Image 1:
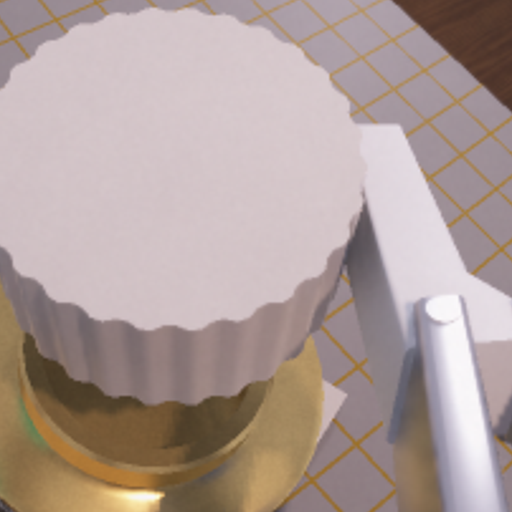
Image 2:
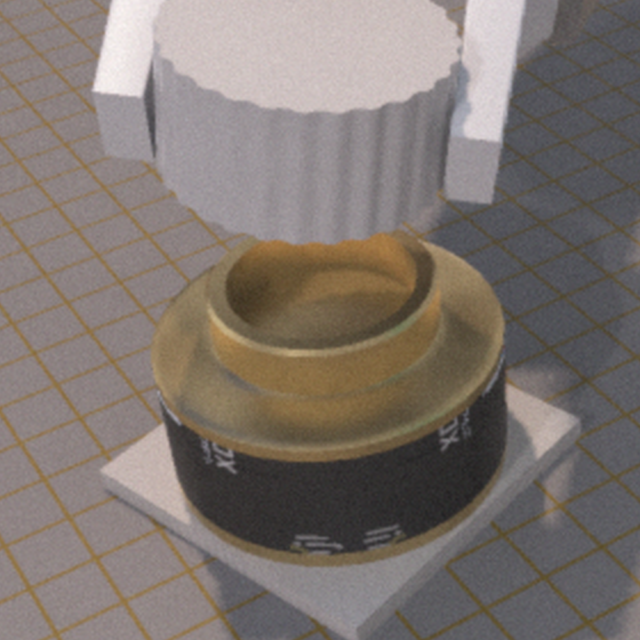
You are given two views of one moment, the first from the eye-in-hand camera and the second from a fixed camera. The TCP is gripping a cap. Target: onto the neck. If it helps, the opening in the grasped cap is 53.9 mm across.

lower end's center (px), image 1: [169, 246]
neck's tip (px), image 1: [148, 349]
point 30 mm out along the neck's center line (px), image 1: [169, 282]
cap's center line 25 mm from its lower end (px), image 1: [169, 165]
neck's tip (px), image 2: [320, 278]
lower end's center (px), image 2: [303, 158]
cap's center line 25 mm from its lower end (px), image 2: [307, 49]
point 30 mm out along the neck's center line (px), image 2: [306, 163]
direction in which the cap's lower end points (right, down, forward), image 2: [-0.09, 0.75, 0.66]
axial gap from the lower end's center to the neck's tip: 34.1 mm
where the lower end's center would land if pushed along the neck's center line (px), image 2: [320, 292]
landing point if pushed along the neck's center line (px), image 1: [146, 327]
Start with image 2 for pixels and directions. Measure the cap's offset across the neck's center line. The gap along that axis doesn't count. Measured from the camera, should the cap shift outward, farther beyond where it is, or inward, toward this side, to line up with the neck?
Outward
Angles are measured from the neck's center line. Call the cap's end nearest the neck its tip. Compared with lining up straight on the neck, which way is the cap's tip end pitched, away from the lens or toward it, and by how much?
Away from the lens, 2.0°
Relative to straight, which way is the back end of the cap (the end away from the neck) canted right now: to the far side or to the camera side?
Camera side
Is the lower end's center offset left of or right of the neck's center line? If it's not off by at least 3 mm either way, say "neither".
neither
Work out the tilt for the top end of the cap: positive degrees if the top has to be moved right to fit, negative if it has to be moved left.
-8.1°
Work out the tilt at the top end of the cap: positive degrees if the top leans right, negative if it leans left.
+8.1°
